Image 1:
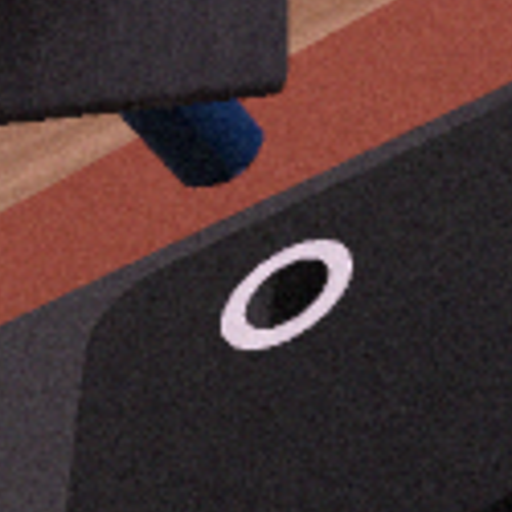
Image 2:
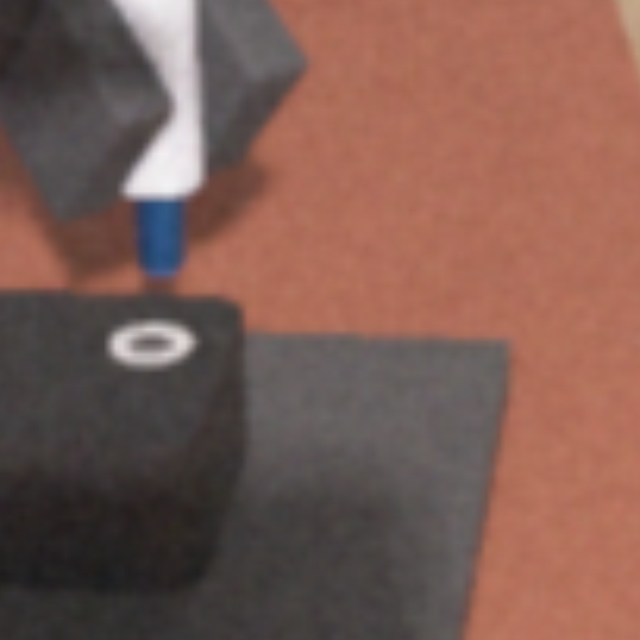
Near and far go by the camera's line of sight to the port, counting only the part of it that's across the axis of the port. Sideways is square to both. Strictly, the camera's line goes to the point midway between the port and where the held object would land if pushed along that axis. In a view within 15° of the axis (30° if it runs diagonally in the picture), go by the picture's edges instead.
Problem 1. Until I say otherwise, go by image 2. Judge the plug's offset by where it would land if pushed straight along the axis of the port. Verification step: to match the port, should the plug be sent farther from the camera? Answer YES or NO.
YES

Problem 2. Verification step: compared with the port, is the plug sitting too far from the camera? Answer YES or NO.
NO

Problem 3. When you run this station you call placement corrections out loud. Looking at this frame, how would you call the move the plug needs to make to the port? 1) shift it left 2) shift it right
1

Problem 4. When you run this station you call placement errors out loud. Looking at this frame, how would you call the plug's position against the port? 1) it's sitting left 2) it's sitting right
2

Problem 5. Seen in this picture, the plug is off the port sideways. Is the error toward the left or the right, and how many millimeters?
Toward the right, 2 mm
